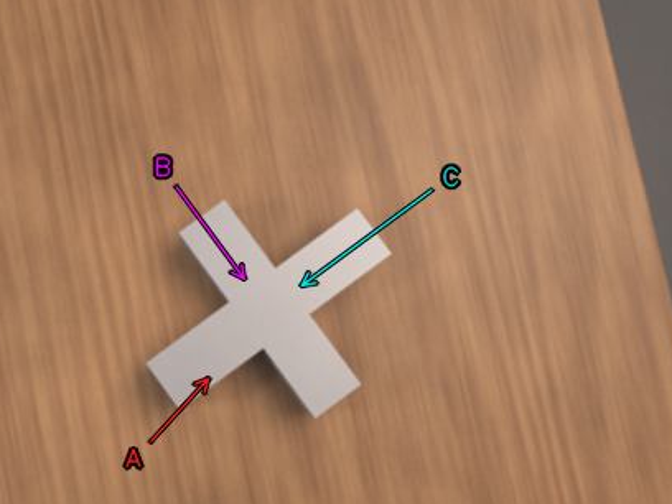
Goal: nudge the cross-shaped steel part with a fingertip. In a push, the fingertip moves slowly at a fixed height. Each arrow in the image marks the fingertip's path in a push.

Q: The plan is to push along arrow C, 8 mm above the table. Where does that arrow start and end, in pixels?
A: From (431, 190) to (301, 285)

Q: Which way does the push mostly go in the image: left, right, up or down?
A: left

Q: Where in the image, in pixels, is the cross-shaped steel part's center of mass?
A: (267, 309)

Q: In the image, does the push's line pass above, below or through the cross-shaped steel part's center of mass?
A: Through it

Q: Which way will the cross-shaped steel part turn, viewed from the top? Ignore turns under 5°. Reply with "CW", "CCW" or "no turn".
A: no turn
